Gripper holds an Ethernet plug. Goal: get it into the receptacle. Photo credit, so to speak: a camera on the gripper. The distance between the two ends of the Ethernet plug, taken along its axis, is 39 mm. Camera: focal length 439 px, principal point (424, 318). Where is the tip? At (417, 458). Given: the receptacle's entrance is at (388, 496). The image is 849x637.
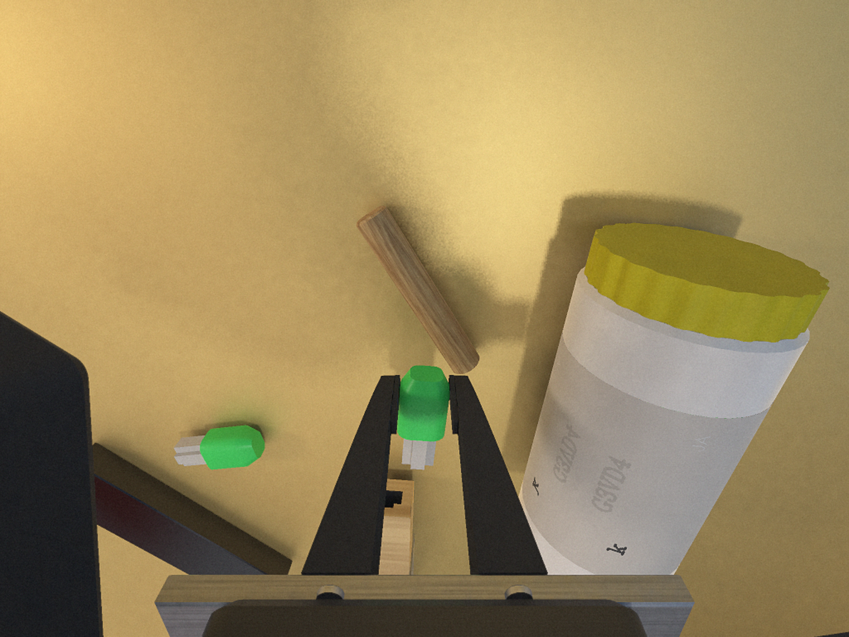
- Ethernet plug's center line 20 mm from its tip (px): (421, 416)
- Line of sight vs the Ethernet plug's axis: 46 degrees
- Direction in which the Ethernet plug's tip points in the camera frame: [-0.09, 0.89, 0.45]
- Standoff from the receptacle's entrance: 41.7 mm
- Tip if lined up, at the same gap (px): (388, 426)
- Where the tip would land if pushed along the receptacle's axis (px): (414, 531)
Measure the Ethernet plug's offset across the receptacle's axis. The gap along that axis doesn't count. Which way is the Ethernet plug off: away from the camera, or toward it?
toward
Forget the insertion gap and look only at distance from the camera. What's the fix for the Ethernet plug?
Move it away from the camera.
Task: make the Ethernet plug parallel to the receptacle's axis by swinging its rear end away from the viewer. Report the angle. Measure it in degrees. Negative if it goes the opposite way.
-1
